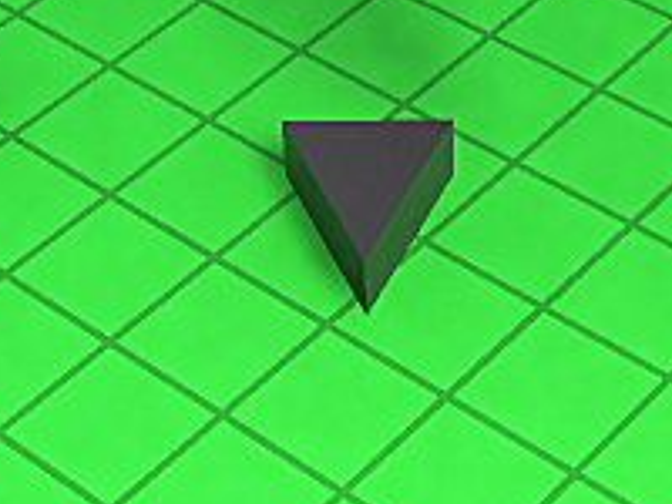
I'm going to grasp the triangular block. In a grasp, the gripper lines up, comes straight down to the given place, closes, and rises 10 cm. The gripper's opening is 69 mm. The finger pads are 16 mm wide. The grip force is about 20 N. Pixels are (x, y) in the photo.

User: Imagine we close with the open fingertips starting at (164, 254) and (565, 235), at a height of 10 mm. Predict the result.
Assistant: It's held firmly, and lifts cleanly.
